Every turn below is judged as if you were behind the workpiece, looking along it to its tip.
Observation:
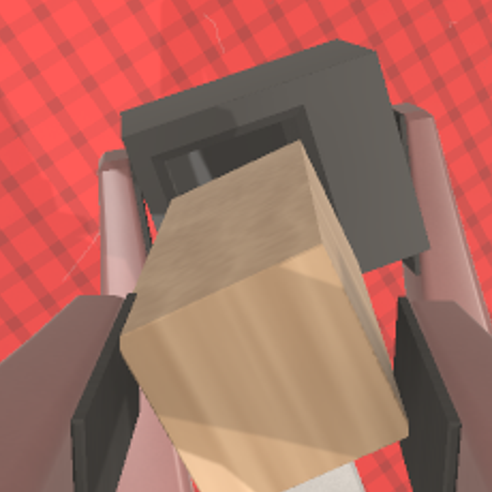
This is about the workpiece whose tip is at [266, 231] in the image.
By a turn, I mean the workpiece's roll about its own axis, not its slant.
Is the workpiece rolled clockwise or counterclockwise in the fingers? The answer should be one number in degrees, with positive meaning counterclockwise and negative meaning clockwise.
27
